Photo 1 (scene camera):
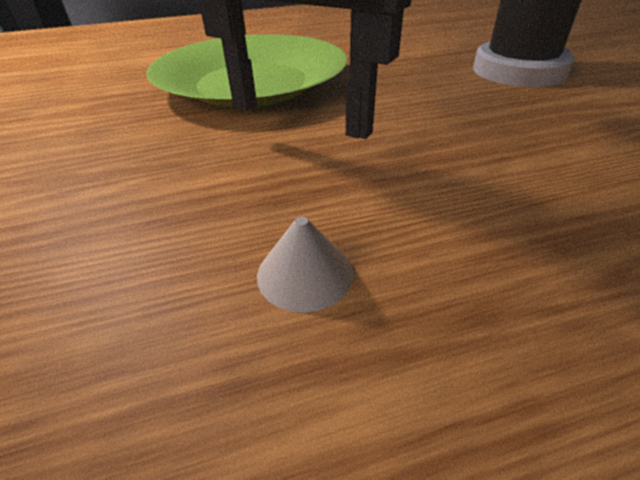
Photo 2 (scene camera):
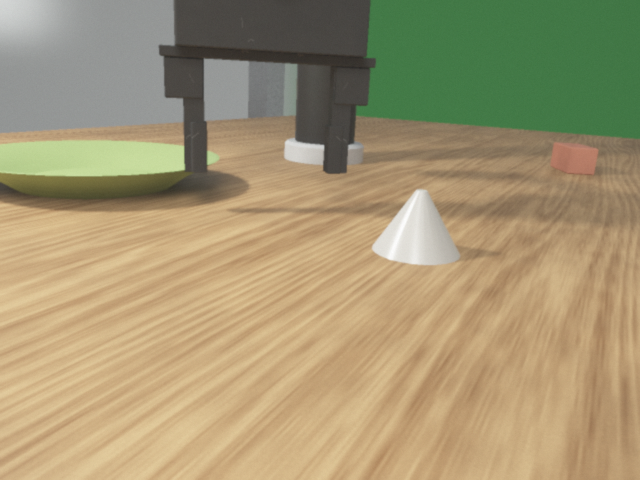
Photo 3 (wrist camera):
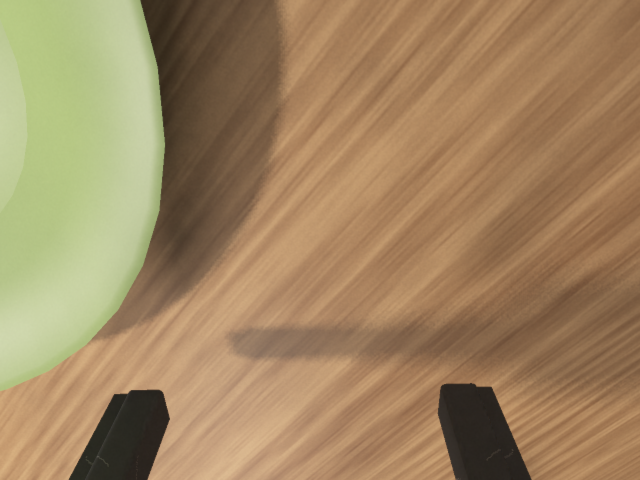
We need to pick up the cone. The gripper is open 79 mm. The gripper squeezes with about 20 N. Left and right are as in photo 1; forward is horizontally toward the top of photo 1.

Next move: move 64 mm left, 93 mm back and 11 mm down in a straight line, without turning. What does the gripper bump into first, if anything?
Nothing
